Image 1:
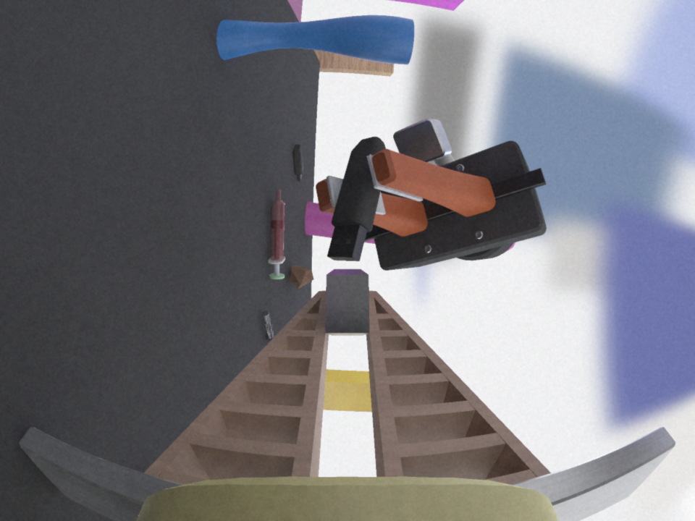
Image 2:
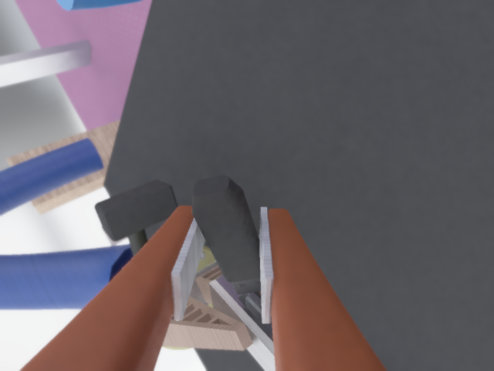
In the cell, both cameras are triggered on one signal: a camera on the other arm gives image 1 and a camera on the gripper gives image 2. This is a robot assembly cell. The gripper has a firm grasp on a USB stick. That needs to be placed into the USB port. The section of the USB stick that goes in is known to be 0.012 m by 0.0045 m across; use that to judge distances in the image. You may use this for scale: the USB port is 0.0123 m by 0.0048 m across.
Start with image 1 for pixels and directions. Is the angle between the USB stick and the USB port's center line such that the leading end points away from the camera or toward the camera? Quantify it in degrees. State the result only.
away, 1 degree

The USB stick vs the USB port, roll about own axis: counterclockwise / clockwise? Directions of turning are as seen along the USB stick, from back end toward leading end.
counterclockwise

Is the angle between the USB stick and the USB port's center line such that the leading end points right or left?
left

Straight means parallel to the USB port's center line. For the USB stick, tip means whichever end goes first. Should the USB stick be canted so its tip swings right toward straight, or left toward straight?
Right

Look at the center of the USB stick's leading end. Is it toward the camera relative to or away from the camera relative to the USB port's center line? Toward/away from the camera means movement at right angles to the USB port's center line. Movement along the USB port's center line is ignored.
toward

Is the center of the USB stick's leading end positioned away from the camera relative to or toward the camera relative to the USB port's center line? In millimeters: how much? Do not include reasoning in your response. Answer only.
toward, 1.1 mm

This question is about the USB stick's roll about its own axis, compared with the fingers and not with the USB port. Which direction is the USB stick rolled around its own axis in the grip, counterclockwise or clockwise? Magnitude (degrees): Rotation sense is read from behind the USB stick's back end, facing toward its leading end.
counterclockwise, 3 degrees

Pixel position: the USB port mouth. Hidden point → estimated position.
(347, 281)

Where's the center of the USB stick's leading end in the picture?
(342, 259)

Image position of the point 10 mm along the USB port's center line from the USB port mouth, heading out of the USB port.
(347, 253)

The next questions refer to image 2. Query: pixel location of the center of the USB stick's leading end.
(253, 287)

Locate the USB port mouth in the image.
(252, 305)

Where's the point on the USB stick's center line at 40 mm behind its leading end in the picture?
(221, 211)

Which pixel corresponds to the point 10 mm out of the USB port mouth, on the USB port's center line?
(251, 287)

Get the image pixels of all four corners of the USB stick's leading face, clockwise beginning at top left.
(237, 284), (269, 279), (270, 290), (237, 295)

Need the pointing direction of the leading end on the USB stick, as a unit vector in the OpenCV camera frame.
[0.23, 0.73, 0.64]

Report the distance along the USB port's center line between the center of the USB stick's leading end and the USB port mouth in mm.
7.6 mm

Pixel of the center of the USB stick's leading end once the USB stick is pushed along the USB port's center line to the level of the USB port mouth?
(254, 300)

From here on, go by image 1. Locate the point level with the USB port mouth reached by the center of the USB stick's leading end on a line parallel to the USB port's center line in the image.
(342, 280)

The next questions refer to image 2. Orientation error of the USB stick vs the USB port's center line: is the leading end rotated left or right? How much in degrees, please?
right, 11 degrees

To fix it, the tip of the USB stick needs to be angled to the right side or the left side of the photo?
It needs to be angled to the left side.
